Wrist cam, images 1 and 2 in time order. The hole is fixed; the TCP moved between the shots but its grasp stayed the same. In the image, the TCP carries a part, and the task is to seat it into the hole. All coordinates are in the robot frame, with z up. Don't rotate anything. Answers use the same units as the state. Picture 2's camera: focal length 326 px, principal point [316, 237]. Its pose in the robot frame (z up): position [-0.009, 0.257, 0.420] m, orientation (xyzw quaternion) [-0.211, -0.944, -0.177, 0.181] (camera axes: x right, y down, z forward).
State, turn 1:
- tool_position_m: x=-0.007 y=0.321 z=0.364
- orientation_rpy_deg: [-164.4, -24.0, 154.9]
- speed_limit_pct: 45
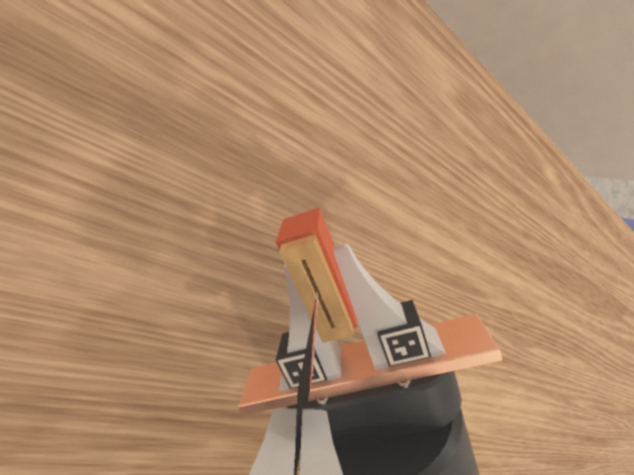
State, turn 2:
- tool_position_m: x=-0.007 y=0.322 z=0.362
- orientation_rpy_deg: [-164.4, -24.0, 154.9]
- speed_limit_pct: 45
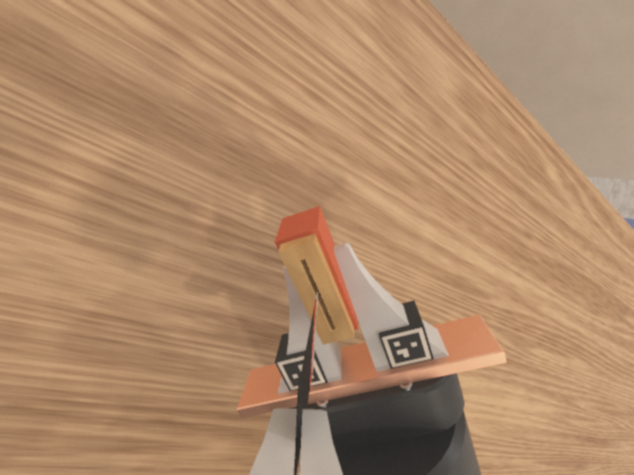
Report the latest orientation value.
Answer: [-164.4, -24.0, 154.9]
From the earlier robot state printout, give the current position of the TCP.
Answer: x=-0.007 y=0.322 z=0.362
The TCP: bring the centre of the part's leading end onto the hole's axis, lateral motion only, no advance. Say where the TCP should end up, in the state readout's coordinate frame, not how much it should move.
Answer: x=-0.010 y=0.315 z=0.364
